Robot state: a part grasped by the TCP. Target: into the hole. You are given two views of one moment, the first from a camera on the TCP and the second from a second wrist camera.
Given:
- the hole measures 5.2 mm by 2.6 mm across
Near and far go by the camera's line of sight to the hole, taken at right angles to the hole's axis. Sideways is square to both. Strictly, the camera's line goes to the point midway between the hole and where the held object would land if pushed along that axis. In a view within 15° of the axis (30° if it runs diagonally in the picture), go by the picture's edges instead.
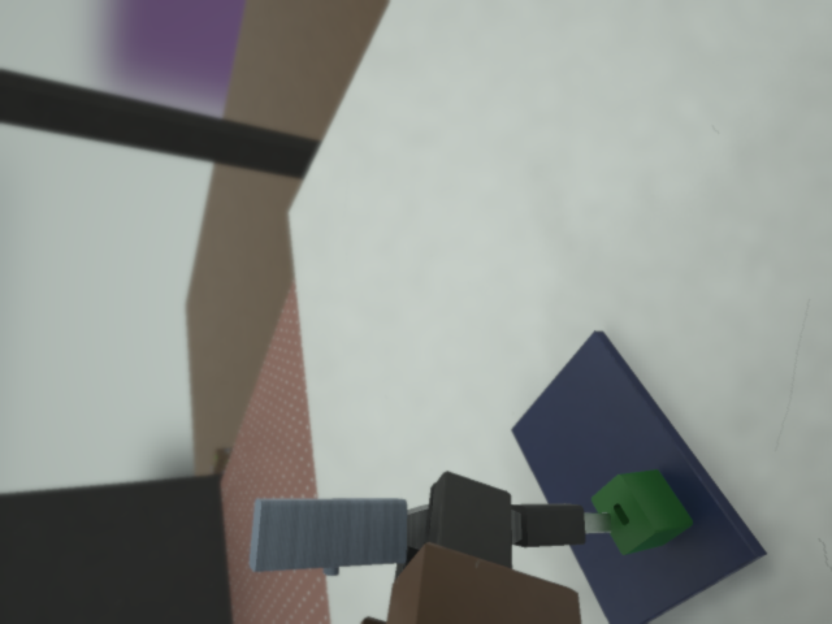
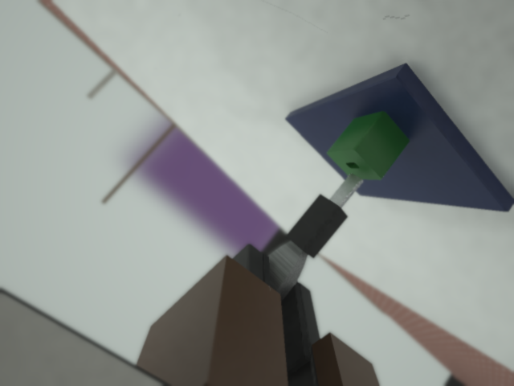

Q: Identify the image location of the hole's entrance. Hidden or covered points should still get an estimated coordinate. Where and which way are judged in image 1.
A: (621, 514)
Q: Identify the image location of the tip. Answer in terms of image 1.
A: (608, 522)
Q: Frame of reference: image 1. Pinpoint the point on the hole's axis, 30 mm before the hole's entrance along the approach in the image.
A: (529, 532)
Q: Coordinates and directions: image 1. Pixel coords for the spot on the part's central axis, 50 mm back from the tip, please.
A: (428, 528)
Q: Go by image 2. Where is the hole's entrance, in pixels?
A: (352, 165)
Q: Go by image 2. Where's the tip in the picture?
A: (357, 177)
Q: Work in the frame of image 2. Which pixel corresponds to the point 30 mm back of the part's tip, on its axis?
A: (293, 254)
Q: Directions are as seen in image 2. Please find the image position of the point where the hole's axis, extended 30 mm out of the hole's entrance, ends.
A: (291, 244)
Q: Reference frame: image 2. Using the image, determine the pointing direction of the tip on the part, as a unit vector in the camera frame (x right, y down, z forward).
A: [0.64, -0.77, 0.03]
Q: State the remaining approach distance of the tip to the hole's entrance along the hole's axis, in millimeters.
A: 2 mm
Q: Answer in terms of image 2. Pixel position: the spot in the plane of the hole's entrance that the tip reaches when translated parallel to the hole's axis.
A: (360, 173)
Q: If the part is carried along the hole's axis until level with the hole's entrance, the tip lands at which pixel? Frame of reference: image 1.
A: (612, 521)
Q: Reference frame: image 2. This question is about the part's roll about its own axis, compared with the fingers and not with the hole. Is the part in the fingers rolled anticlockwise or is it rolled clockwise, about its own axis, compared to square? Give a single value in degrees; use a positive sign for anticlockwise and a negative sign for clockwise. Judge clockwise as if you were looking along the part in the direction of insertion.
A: -31
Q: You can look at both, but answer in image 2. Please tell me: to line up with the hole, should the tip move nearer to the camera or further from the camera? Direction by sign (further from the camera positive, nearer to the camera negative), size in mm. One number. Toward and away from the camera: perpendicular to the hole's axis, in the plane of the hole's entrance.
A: -2
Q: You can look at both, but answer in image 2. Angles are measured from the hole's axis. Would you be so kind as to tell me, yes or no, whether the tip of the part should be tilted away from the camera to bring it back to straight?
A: Yes
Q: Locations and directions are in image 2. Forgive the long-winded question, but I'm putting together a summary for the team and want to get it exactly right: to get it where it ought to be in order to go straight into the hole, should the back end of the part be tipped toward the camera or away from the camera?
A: Toward
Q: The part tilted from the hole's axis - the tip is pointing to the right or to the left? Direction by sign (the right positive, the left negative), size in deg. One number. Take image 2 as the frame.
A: +2
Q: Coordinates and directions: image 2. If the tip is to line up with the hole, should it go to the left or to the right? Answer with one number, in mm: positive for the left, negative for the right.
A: +3
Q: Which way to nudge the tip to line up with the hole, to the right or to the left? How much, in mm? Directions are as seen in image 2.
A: Left, 3 mm
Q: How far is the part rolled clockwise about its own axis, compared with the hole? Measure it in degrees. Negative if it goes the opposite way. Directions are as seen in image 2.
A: +31
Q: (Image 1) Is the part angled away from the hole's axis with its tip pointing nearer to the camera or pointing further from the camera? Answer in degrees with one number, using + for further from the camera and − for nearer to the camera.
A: -4
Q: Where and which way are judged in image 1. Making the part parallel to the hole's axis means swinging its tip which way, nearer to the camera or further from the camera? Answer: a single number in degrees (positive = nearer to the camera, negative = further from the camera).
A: -4
